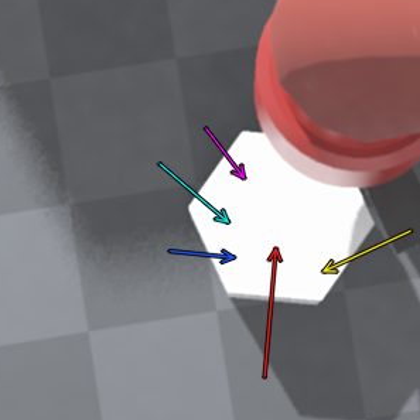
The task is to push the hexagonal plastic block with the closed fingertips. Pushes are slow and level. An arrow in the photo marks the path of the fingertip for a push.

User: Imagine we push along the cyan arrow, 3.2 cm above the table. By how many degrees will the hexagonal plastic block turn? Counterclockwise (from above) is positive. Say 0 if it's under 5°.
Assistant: 18
